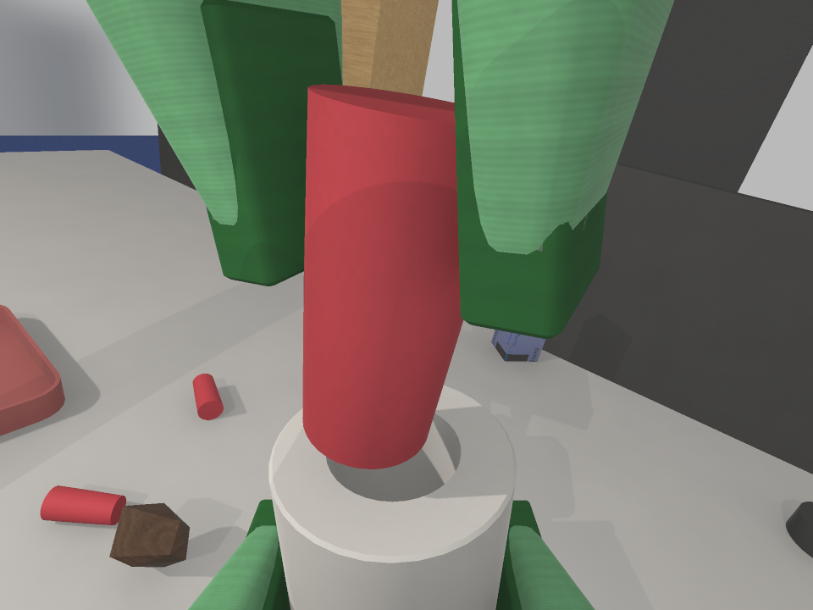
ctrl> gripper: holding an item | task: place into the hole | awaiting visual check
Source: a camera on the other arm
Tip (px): x=367, y=418
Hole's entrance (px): x=393, y=446
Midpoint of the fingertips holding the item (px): x=399, y=274
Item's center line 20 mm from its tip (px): x=392, y=256
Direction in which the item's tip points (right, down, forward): [-0.16, 0.86, 0.49]
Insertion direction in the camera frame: [-0.01, 0.90, 0.44]
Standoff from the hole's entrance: 5.9 mm
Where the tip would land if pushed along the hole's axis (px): x=368, y=457
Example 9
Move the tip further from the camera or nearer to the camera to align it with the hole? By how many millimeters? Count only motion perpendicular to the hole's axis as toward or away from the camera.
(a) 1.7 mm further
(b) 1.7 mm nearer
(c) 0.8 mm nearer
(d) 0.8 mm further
a
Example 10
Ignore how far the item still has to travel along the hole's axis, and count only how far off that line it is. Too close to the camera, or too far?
Too close.
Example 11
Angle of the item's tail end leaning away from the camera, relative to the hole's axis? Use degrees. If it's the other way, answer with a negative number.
-4
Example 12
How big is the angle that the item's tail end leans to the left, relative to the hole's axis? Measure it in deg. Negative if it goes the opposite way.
-8
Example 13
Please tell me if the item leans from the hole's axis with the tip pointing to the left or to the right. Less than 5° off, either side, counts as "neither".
Left
